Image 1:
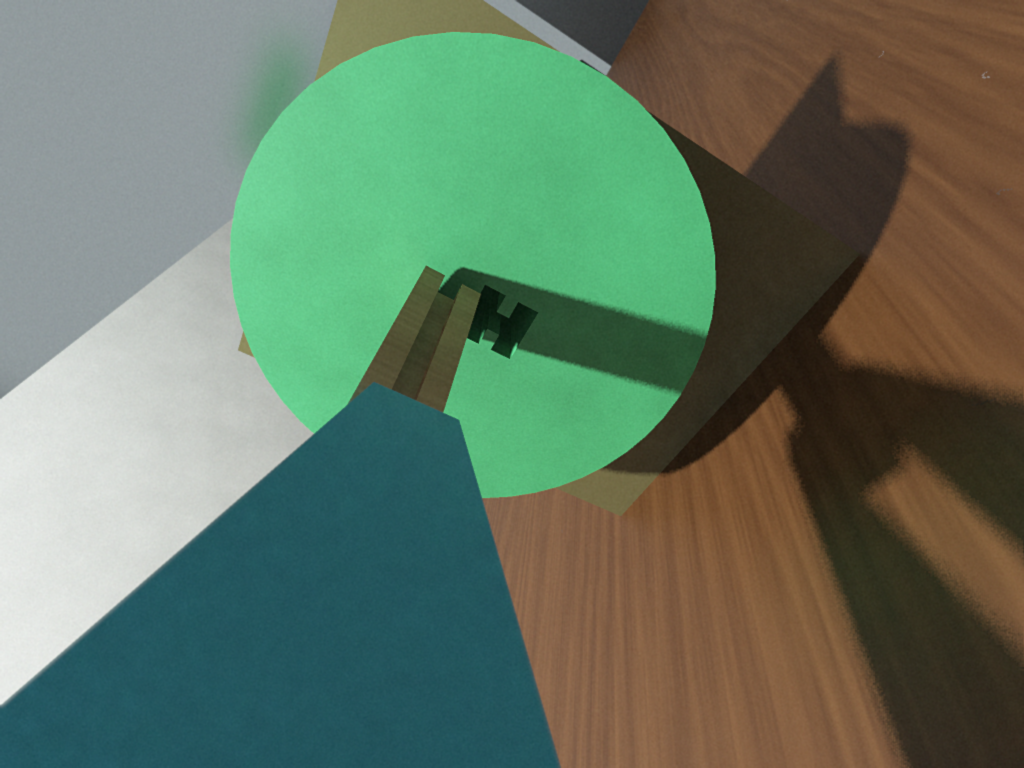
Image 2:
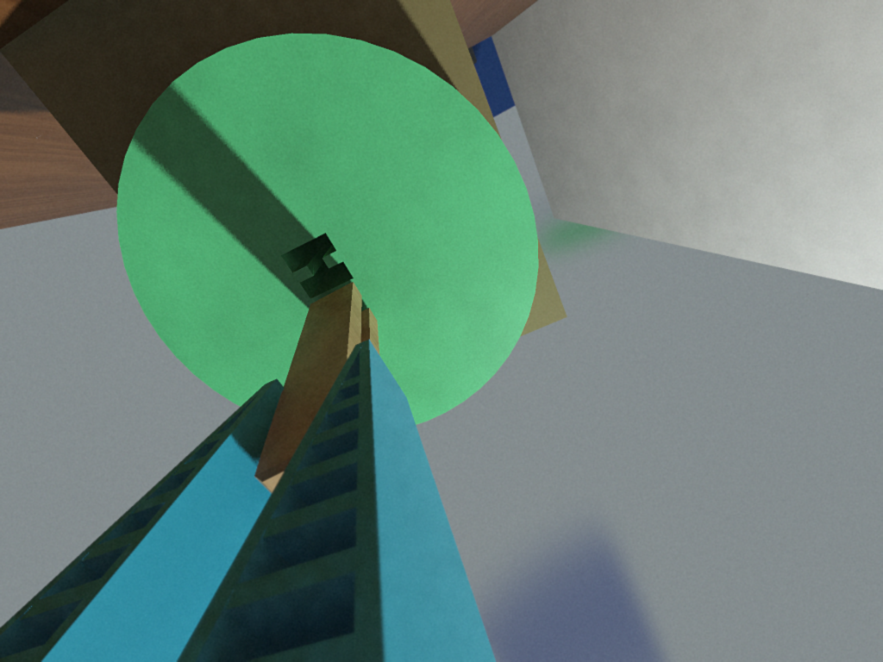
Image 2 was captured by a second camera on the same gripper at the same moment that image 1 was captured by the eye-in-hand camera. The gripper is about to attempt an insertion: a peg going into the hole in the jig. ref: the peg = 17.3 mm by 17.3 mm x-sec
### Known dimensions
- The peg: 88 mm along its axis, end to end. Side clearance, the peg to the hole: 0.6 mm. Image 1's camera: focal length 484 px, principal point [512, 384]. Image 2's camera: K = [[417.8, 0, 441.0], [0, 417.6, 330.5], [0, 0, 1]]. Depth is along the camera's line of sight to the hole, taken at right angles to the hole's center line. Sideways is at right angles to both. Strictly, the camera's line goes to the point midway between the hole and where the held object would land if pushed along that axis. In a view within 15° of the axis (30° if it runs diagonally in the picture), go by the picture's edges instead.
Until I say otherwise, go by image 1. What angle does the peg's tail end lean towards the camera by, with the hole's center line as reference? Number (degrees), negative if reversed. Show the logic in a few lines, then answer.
Tip at [442, 301]
30 mm back along its center line: [418, 357]
If it were straight, that would be at [425, 344]
The difference has a component of 15.4 px farther from the camera
At about 3.58 px/mm, that's 15.4 / 3.58 = 4.3 mm
Its tail end leans asin(4.3 / 30) = 8° that way, so its tip points closer to the camera
=> -8
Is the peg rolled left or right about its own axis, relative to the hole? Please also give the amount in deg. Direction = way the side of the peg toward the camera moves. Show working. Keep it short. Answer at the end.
Across its tip, its midline runs from [419, 289] to [465, 312]
Matched to the hole, that would run from [419, 289] to [465, 312]
So it's rolled about 0°
=> 0°
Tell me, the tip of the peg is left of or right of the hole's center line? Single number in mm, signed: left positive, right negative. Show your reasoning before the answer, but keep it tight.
Tip at [442, 301], hole at [498, 323]
Gap along the axis ≈ 2.8 mm
Pushed straight in, it lands at [444, 297]
Its miss has a component of 58.3 px left
Scale that way ≈ 3.28 px/mm
Offset = 58.3 / 3.28 = 17.8 mm
=> 17.8
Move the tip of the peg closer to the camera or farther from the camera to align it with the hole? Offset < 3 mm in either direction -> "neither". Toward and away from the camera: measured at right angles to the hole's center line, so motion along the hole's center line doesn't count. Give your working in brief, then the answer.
Image 1: tip at [442, 301], hole at [498, 323]
Image 2: tip at [344, 311], hole at [317, 267]
Let g be the gap along the axis, d the offset away from image 1's camera, and s the offset to the right in image 1
s ≈ -17.8 mm
In image 1 it looks -4.8 mm out along the axis: 0.39 g + 0.91 d + 0.14 s = -4.8
In image 2 it looks 7.9 mm out along the axis: 0.41 g - 0.89 d - 0.19 s = 7.9
Solving: g = 2.9 mm, d = -3.8 mm
=> farther
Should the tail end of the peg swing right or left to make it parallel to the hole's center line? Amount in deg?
right, 2°
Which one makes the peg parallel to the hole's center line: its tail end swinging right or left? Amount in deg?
right, 2°
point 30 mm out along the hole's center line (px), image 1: [493, 369]
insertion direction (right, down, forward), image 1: [0.02, -0.50, 0.86]
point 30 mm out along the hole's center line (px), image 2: [293, 301]
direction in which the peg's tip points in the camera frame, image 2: [-0.17, -0.41, 0.90]
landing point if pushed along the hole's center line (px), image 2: [346, 308]
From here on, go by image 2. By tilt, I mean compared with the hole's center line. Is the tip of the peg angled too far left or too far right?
Too far left
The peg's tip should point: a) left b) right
b
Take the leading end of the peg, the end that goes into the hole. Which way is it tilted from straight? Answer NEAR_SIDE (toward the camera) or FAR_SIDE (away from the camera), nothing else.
FAR_SIDE
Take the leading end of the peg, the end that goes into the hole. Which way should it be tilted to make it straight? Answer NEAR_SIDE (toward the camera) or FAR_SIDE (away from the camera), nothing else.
NEAR_SIDE
